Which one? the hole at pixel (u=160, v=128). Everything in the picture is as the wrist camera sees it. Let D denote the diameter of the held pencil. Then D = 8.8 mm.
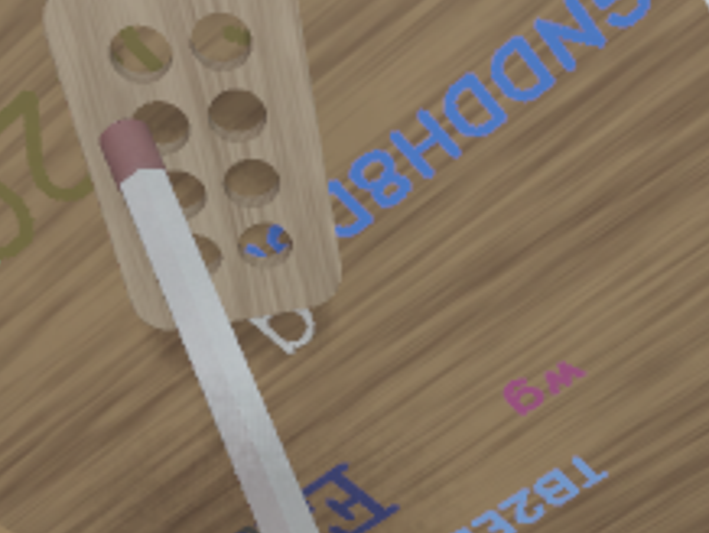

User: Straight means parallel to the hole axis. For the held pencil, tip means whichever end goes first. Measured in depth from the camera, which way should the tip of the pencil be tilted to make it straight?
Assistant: Away from the camera

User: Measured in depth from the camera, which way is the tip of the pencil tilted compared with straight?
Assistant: Toward the camera

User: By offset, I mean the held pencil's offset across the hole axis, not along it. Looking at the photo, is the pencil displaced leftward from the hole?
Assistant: Yes

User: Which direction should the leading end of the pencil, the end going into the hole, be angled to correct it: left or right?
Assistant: right

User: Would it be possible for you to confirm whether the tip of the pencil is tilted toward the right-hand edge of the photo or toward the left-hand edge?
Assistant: It is tilted toward the left-hand edge.

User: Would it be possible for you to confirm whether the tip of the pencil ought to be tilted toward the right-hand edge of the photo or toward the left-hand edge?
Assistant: It ought to be tilted toward the right-hand edge.
